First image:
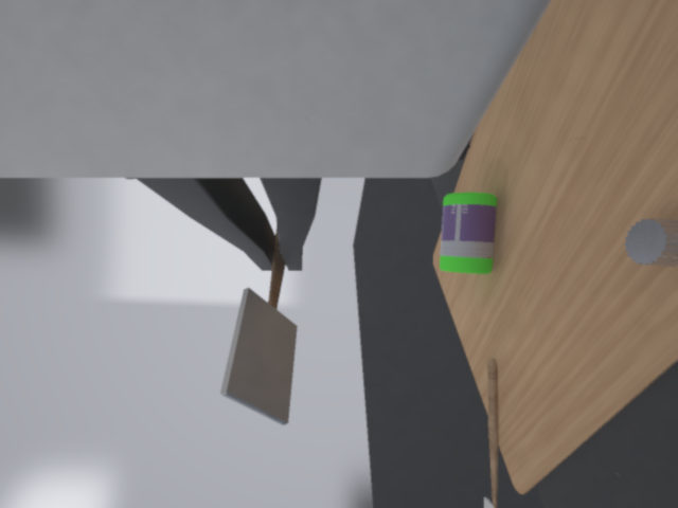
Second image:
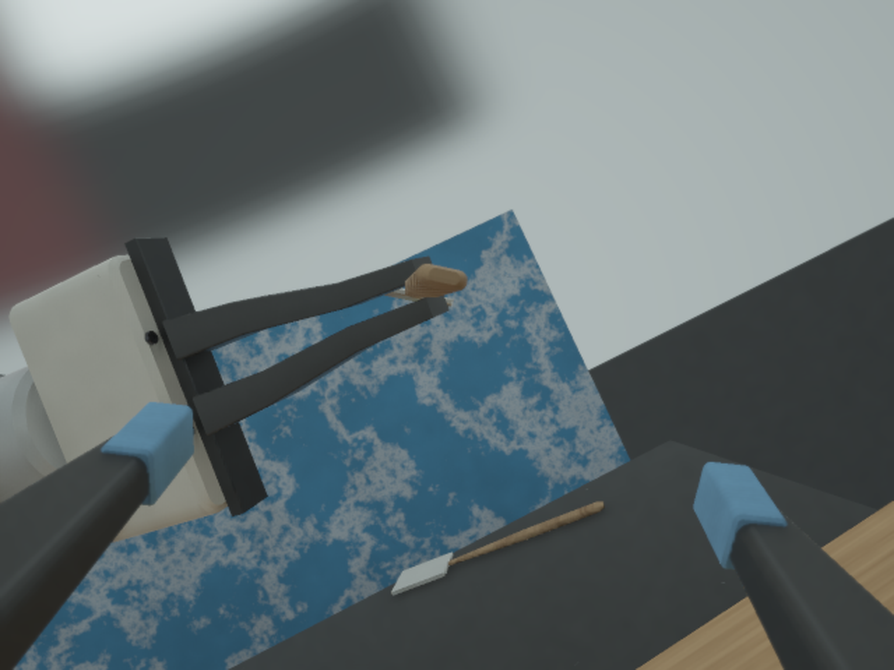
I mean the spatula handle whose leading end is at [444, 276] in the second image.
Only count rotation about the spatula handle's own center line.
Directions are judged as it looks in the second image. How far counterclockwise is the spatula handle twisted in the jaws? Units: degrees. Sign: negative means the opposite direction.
-32
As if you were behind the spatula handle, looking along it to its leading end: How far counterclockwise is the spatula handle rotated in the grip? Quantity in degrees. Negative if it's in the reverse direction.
32
